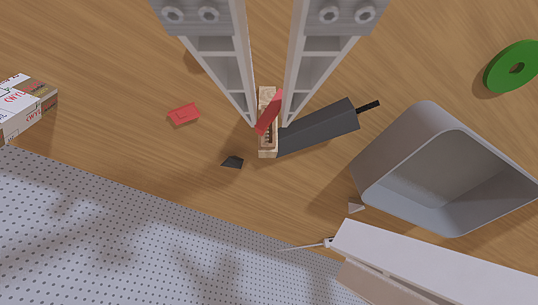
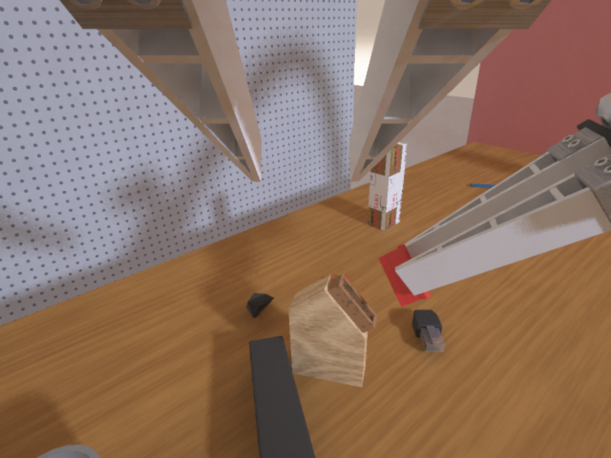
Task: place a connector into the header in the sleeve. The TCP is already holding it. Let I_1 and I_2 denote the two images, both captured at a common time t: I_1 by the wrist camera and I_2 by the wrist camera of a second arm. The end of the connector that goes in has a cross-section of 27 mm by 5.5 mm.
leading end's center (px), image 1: [269, 117]
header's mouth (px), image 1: [268, 125]
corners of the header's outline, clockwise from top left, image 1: [264, 108], [272, 108], [272, 143], [264, 143]
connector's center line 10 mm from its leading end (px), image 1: [270, 111]
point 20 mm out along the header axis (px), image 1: [269, 115]
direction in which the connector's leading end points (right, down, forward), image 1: [-0.07, 0.19, 0.98]
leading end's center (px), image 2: [391, 281]
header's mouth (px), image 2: [358, 300]
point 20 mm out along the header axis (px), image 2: [390, 286]
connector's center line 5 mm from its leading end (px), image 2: [399, 277]
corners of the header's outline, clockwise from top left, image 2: [344, 279], [374, 315], [372, 322], [342, 285]
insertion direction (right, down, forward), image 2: [-0.74, 0.47, 0.48]
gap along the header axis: 22.3 mm
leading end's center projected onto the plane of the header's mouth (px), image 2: [356, 298]
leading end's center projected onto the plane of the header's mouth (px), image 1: [268, 128]
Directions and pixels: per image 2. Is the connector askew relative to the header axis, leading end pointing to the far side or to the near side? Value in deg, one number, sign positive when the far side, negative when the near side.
2
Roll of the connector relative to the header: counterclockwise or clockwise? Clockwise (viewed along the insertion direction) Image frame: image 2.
clockwise
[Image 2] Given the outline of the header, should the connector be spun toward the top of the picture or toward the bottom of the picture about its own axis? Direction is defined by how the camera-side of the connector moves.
down
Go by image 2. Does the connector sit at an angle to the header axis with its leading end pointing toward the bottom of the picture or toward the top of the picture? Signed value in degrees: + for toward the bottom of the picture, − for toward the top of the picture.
-1
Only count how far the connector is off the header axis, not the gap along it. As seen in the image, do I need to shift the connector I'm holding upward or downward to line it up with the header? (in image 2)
downward
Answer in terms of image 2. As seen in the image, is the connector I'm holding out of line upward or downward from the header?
upward
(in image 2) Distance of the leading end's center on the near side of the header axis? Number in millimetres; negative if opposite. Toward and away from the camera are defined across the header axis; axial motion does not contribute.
1.2
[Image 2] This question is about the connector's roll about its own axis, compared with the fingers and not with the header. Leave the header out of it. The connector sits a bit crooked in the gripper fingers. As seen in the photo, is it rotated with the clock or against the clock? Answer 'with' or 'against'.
with
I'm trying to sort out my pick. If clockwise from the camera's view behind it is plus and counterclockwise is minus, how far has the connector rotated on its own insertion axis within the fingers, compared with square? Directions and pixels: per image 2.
32°
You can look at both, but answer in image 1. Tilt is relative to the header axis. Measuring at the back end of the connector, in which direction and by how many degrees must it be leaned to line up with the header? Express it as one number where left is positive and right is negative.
+2°
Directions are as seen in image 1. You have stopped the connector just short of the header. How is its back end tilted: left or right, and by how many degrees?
Right, 2°
